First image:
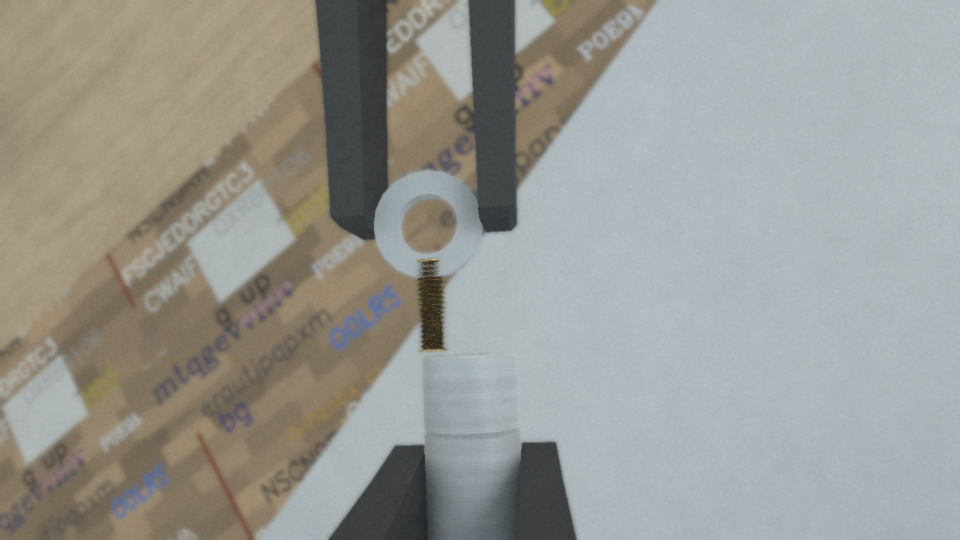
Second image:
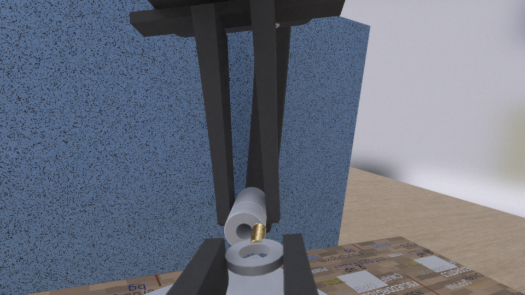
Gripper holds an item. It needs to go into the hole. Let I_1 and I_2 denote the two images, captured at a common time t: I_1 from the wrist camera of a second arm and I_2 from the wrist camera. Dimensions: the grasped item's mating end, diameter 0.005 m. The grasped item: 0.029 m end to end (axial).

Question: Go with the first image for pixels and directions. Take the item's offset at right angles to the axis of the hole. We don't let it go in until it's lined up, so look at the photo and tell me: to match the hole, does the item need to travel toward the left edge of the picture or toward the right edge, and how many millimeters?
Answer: Toward the right edge, 5.8 mm

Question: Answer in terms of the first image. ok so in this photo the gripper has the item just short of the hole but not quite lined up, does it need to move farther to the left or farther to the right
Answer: farther to the right

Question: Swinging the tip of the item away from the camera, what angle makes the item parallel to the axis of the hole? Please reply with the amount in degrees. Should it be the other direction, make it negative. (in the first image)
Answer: 0
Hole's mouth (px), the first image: [469, 354]
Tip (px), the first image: [433, 351]
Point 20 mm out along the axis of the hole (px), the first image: [464, 230]
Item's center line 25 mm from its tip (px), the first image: [428, 197]
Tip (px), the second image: [259, 228]
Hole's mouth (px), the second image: [244, 231]
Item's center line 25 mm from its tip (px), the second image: [253, 264]
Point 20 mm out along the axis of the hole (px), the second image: [237, 258]
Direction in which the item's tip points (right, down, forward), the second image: [0.07, -0.15, 0.99]
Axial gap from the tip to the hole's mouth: 0.7 mm
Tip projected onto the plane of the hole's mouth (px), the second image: [259, 228]
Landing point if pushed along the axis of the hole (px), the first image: [433, 356]
